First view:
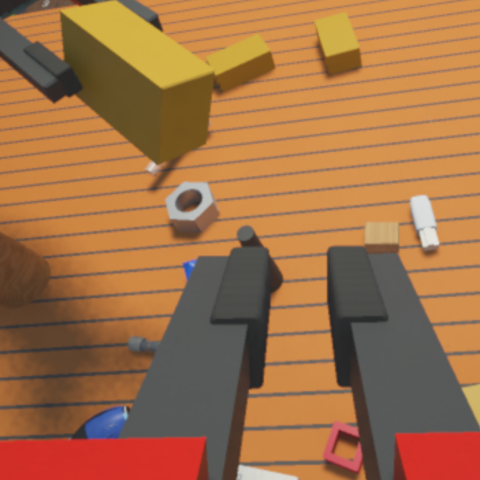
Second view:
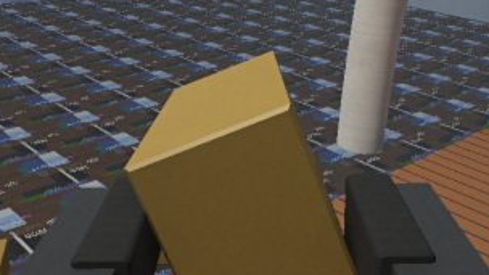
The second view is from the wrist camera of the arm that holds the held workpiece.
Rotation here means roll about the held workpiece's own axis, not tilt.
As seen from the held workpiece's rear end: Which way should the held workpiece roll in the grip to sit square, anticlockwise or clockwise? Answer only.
clockwise

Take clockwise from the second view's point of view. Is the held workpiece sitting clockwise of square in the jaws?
no

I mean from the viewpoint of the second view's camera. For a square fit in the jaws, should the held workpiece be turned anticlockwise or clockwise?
clockwise

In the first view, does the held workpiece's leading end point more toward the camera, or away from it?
toward
